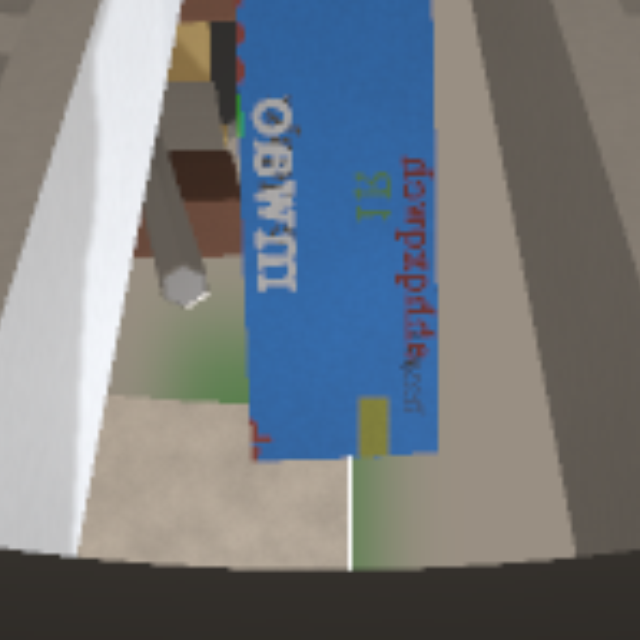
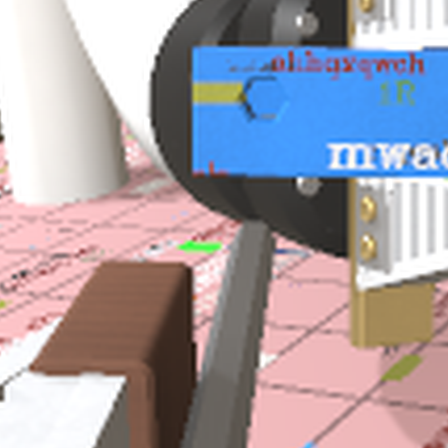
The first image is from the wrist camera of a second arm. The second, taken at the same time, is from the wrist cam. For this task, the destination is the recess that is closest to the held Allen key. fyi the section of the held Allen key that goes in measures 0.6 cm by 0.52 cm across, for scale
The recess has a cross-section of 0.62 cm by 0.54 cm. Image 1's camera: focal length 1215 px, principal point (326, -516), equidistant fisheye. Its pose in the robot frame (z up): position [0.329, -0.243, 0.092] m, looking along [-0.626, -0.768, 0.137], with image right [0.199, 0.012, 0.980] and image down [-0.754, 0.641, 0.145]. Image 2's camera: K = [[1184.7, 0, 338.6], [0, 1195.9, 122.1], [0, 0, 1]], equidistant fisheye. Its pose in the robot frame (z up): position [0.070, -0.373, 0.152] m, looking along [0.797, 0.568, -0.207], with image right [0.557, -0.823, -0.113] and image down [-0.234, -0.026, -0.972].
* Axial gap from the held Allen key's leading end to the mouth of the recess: 9.2 mm

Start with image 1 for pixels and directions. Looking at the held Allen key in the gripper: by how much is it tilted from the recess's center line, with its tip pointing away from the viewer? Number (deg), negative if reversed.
0
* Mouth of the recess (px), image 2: (263, 100)

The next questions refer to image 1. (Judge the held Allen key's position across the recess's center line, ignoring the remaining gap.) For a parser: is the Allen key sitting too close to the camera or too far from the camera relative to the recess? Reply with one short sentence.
It is too far from the camera.
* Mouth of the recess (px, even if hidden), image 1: (350, 310)
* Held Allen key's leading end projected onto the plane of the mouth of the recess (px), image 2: (259, 227)
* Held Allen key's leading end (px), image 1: (184, 286)
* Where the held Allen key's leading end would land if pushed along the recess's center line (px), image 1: (179, 317)
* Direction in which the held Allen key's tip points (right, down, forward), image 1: [0.21, -0.26, -0.94]
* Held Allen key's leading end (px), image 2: (254, 240)
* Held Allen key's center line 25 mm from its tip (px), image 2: (239, 314)
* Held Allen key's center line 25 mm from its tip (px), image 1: (166, 219)
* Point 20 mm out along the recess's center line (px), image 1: (338, 248)
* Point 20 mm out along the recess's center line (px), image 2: (253, 112)

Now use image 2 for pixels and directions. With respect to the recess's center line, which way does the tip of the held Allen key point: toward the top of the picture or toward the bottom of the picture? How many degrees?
9 degrees up

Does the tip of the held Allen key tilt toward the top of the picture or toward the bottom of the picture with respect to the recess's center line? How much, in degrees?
9 degrees up

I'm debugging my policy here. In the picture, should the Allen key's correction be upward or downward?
Upward
